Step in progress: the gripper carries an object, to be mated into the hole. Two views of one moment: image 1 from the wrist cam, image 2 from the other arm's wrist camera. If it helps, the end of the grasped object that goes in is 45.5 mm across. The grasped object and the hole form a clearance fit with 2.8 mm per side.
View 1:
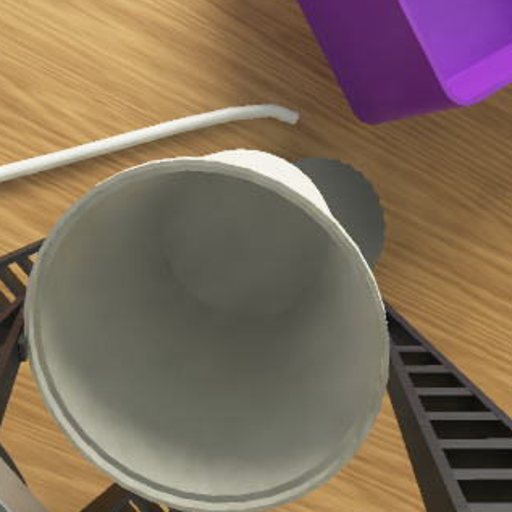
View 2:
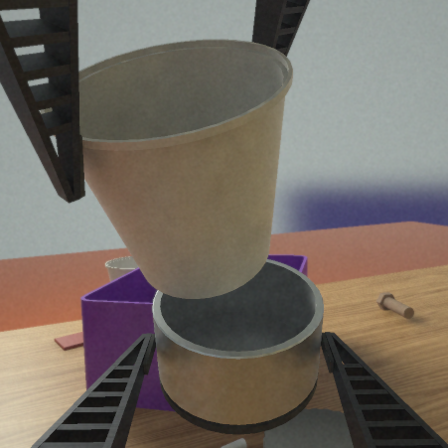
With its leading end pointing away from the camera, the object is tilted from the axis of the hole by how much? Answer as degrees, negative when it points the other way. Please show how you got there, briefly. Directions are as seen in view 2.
If it were straight, the object would be seen about 61° from end-on
It's seen about 49° from end-on
Its rear end leans 61 - 49 = 12° closer to the camera, so its leading end points farther from the camera
So: 12

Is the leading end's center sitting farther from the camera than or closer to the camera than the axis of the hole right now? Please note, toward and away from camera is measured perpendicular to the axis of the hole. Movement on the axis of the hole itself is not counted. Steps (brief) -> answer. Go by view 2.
View 2: leading end at [205, 249], hole at [238, 297]
View 1: leading end at [244, 235], hole at [224, 290]
Let g be the gap along the axis, d the offset away from view 2's camera, and s the offset to the right in view 2
s ≈ -10.8 mm
In view 2 it looks 16.8 mm out along the axis: 0.82 g + 0.57 d + 0.03 s = 16.8
In view 1 it looks 8.7 mm across the axis (right is positive): 0.89 d + 0.45 s = 8.7
Solving: g = 10.3 mm, d = 15.2 mm
So: farther

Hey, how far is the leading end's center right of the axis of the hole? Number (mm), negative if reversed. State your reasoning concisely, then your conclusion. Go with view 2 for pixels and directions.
Leading end at [205, 249], hole at [238, 297]
Gap along the axis ≈ 10.2 mm
Pushed straight in, it lands at [206, 274]
Its miss has a component of 31.3 px left
Scale that way ≈ 2.9 px/mm
Offset = 31.3 / 2.9 = 10.8 mm
So: -10.8

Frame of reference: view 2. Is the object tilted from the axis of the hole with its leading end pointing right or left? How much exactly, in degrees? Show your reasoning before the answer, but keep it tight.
Leading end at [205, 249]
50 mm back along its center line: [176, 119]
If it were straight, that would be at [199, 105]
The difference has a component of 21.3 px left
At about 3.41 px/mm, that's 21.3 / 3.41 = 6.2 mm
Its rear end leans asin(6.2 / 50) = 7° that way, so its leading end points right
So: right, 7°
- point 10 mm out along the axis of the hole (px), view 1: [227, 303]
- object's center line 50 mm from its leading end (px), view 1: [209, 315]
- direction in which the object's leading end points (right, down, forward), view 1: [0.20, -0.12, 0.97]
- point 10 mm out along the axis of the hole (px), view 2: [238, 272]
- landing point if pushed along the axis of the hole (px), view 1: [240, 225]

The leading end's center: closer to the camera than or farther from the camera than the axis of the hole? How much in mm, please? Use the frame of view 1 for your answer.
closer, 16.0 mm

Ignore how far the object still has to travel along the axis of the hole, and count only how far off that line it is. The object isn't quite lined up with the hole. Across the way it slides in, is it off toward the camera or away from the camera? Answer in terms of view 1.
toward

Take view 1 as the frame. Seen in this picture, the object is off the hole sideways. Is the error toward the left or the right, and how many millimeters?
Toward the right, 9.9 mm

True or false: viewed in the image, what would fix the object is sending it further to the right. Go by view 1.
False
